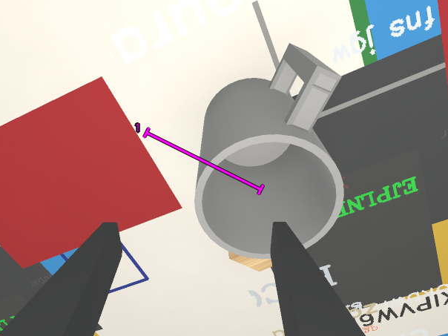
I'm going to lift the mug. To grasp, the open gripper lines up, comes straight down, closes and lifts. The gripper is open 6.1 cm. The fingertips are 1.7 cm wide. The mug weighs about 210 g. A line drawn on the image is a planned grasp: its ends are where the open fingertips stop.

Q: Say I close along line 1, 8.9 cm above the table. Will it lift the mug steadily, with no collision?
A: Yes
